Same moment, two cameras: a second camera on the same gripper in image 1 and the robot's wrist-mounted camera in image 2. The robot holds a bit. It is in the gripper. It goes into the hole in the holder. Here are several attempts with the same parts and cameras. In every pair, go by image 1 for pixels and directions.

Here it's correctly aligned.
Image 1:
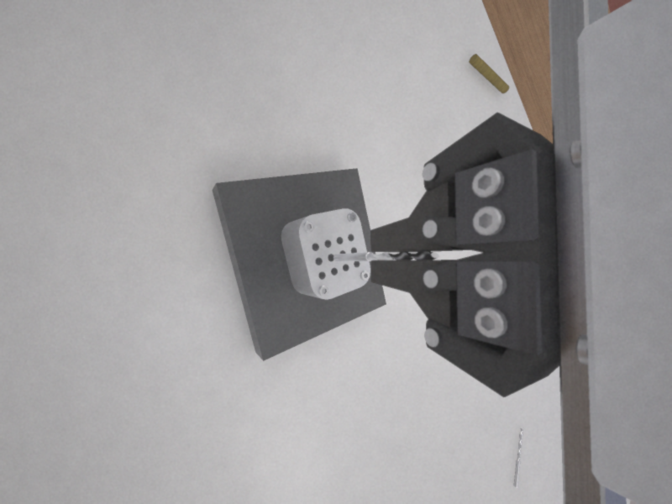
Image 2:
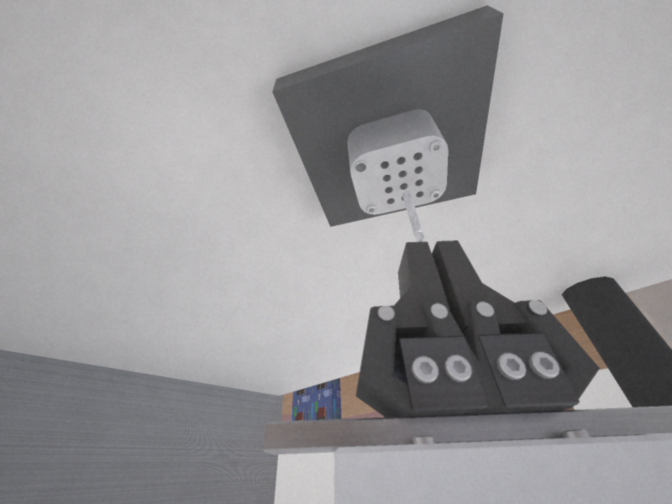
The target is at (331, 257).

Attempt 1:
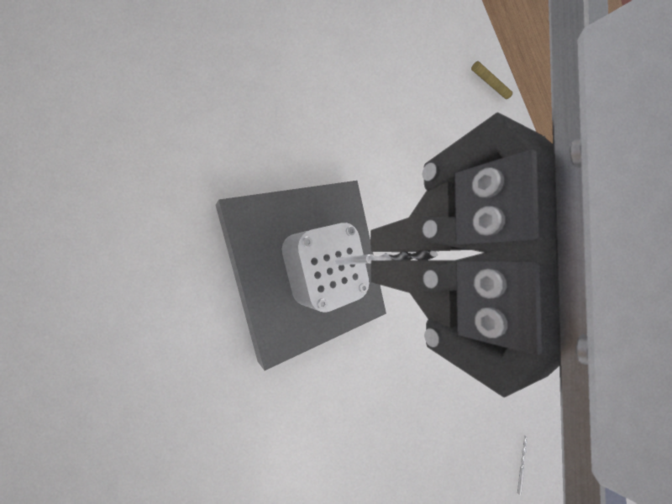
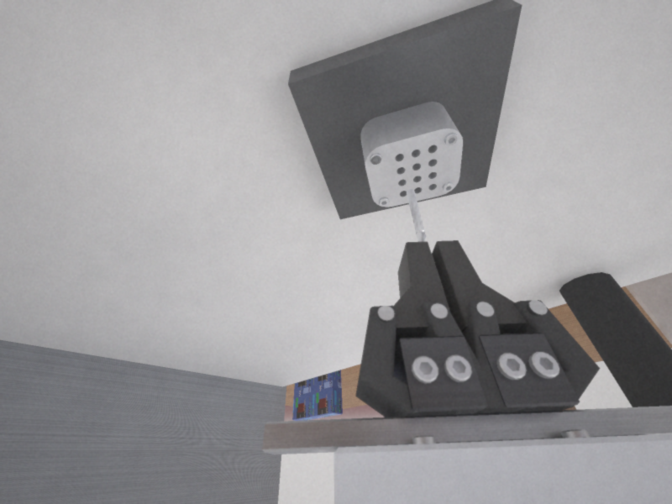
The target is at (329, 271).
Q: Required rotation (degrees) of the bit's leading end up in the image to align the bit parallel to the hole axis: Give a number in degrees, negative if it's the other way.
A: +2

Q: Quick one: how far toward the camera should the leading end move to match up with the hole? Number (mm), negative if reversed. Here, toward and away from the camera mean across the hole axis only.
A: -0.4

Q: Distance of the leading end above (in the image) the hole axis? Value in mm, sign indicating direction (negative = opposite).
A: +5.3

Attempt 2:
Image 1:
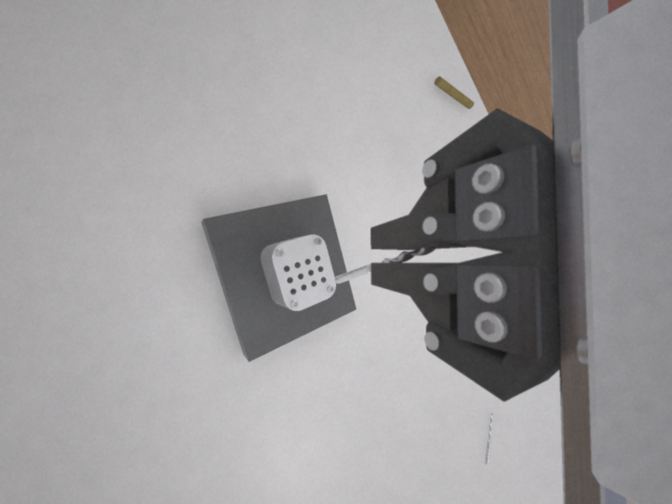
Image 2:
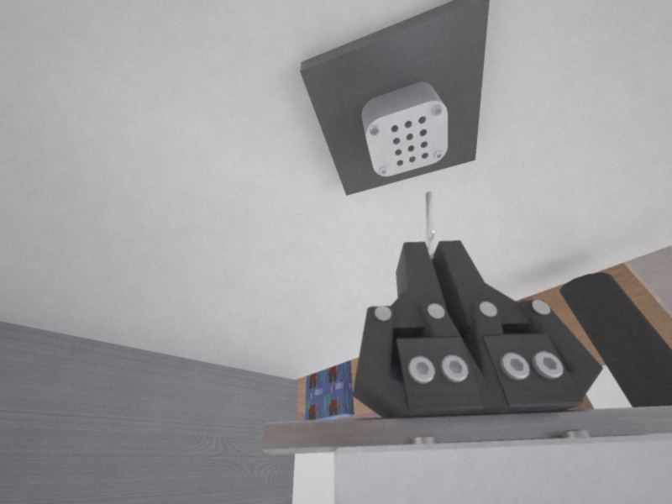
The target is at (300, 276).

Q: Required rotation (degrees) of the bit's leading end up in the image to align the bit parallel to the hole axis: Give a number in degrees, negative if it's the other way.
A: +13

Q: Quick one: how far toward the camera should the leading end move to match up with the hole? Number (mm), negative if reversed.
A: +1.0

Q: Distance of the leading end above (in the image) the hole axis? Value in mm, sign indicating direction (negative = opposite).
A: +0.4

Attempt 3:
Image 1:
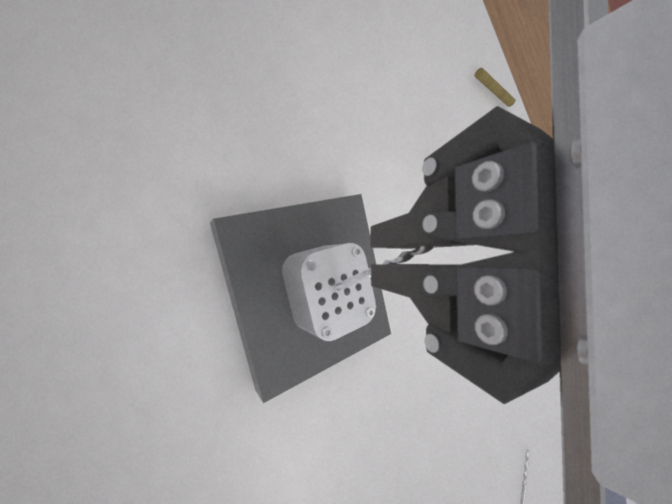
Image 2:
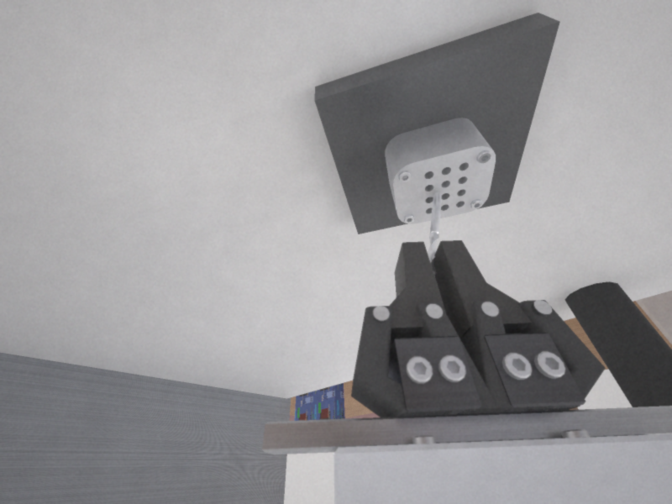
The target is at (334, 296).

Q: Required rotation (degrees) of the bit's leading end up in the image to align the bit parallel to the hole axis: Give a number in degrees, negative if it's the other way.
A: +18

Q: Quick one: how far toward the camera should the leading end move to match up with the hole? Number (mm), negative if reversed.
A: +0.6

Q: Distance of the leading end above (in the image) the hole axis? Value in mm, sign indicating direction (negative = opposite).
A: +4.6
